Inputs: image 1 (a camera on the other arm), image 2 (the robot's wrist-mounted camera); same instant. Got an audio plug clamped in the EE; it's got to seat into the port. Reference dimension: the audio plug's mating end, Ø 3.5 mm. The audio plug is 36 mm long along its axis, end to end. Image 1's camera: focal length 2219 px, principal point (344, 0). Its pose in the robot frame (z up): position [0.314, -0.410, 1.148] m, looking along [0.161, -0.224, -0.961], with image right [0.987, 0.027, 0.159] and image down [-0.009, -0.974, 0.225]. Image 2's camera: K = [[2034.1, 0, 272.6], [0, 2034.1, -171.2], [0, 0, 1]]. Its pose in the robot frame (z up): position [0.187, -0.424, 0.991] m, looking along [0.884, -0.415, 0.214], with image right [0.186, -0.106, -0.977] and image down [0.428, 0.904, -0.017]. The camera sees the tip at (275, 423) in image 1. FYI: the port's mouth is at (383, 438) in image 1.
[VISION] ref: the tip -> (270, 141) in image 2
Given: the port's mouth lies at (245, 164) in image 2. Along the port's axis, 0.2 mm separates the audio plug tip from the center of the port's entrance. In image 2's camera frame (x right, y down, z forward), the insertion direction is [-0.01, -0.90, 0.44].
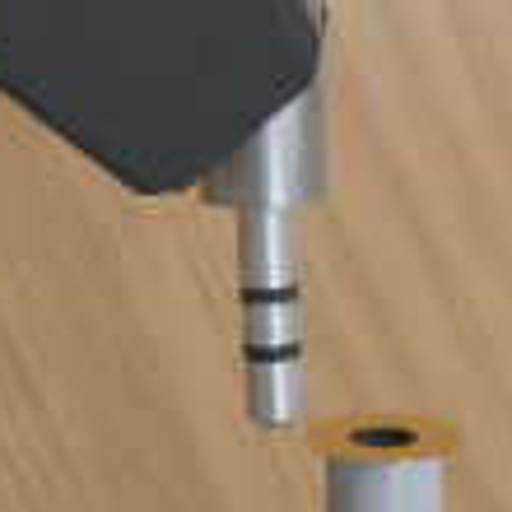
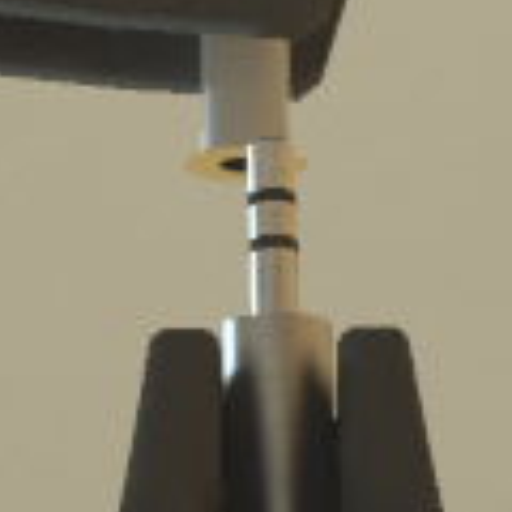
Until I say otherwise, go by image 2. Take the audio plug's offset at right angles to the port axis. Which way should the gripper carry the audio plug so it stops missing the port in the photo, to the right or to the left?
It should carry it to the left.
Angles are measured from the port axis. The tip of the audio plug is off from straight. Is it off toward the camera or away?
away
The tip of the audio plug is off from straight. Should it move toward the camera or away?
toward
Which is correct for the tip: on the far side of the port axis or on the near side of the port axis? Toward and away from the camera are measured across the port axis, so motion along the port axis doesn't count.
Near side
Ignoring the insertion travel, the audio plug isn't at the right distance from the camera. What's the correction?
Move it farther from the camera.
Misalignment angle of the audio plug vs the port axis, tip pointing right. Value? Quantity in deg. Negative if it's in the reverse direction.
-1.2
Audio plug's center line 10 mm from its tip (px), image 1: (267, 261)
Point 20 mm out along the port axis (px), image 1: (386, 108)
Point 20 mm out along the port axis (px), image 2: (246, 429)
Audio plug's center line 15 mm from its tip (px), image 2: (276, 341)
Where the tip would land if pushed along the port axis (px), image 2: (270, 138)
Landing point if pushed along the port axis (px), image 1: (275, 426)
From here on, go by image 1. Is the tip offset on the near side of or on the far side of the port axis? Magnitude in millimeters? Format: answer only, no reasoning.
2.1 mm to the far side
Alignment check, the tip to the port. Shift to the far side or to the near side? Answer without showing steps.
Near side
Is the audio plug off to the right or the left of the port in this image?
The left
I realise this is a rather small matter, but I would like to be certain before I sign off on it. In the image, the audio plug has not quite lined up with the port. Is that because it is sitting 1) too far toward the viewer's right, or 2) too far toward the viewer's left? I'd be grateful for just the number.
2
